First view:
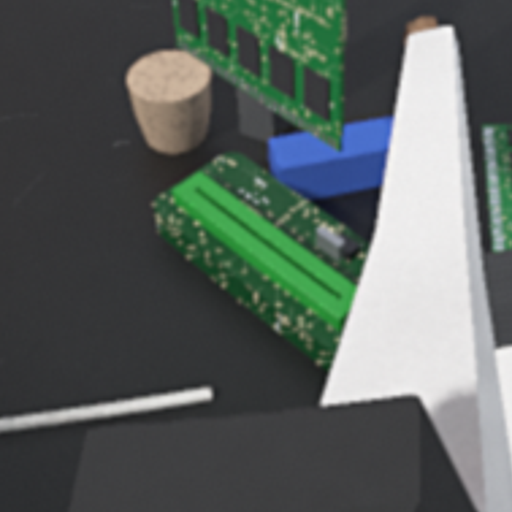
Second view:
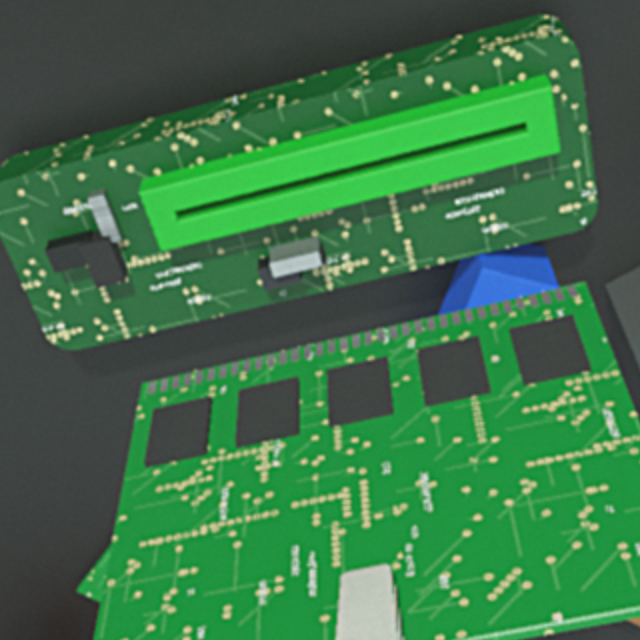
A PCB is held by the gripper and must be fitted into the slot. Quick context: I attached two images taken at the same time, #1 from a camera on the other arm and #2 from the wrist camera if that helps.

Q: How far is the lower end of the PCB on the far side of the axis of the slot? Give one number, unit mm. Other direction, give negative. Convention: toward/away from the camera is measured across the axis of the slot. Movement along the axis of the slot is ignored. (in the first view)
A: -0.2
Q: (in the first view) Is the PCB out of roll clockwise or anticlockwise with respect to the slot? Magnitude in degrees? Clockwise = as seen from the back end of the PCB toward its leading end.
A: 0 degrees
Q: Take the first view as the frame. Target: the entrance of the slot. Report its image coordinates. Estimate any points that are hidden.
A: (264, 239)
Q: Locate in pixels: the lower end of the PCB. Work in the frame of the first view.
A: (254, 95)
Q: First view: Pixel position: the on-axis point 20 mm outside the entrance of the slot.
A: (261, 198)
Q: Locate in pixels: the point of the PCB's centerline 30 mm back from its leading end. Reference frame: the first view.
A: (249, 11)
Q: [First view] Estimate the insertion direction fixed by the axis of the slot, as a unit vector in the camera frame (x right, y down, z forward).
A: [-0.05, 0.80, 0.60]
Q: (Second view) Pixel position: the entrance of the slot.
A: (347, 173)
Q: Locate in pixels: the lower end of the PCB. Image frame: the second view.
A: (357, 337)
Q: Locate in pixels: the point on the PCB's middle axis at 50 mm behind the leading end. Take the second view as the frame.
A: (373, 546)
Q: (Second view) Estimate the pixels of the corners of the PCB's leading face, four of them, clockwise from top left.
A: (150, 380), (575, 283), (576, 292), (154, 388)
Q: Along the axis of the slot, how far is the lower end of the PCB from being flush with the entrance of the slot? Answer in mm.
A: 63.7 mm
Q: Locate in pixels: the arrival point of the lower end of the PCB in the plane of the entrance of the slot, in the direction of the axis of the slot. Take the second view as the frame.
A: (346, 173)
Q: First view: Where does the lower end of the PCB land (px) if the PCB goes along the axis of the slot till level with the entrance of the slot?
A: (264, 240)
